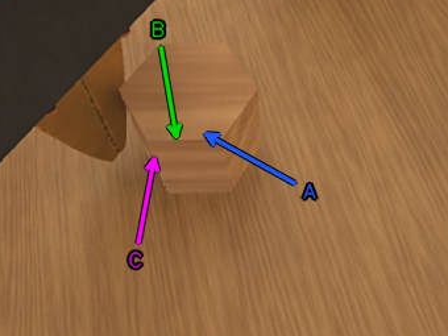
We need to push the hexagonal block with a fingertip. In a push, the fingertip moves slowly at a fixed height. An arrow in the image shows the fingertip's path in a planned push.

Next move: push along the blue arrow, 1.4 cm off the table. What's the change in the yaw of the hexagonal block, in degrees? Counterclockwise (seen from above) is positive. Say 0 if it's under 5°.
0
